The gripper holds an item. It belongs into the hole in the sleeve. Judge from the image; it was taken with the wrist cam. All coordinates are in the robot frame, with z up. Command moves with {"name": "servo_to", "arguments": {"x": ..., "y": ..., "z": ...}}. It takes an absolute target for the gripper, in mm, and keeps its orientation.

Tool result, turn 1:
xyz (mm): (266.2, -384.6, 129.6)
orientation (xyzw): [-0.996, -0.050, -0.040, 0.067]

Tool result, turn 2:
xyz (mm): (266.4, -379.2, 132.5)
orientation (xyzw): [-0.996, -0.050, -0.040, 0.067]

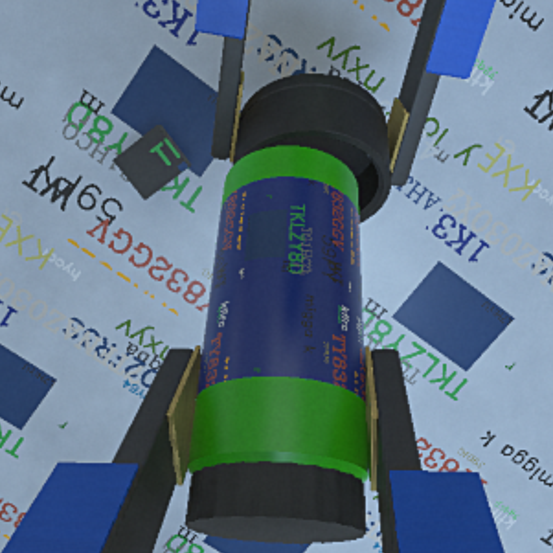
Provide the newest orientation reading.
[-0.996, -0.050, -0.040, 0.067]

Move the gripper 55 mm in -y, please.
{"name": "servo_to", "arguments": {"x": 266.4, "y": -434.2, "z": 132.5}}

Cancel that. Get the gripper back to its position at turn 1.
{"name": "servo_to", "arguments": {"x": 266.2, "y": -384.6, "z": 129.6}}
